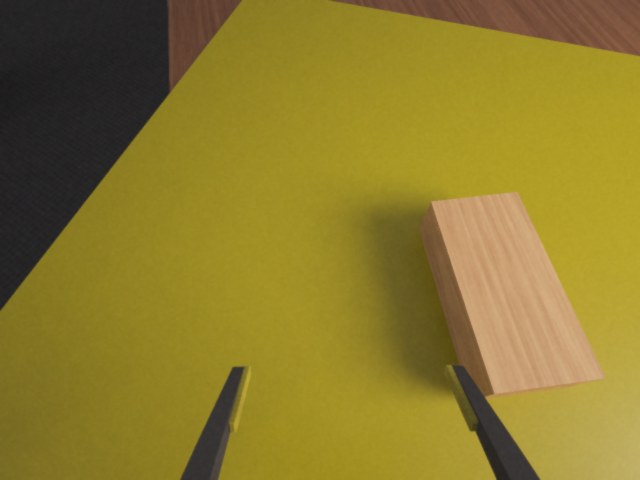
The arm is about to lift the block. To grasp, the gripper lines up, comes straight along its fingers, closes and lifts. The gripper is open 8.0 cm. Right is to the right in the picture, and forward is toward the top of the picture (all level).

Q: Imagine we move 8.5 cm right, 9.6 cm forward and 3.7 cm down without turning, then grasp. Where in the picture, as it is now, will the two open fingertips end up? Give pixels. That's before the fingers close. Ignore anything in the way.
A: [410, 218] and [539, 218]

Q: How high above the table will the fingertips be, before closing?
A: 2.6 cm

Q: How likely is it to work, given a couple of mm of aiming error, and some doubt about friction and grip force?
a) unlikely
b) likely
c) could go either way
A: b
